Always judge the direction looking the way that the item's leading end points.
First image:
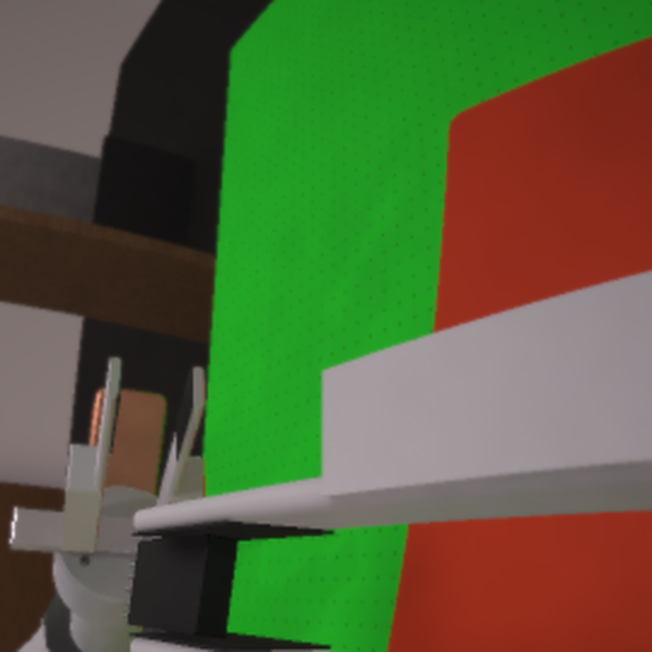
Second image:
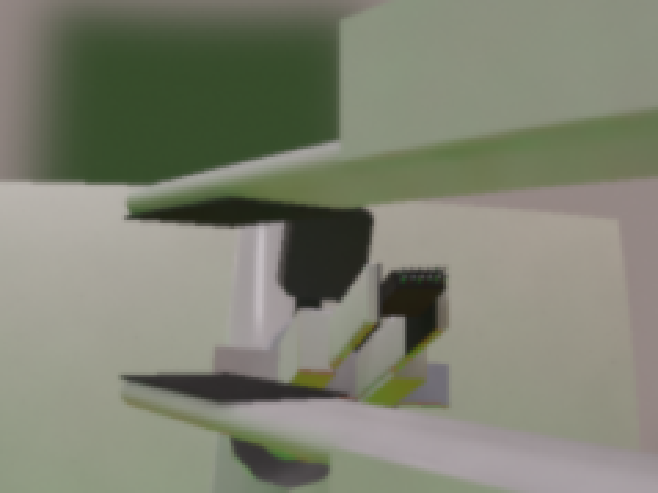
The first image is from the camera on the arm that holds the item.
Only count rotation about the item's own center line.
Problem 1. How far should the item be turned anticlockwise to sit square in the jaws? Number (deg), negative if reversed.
7
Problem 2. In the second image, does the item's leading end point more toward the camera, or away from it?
toward
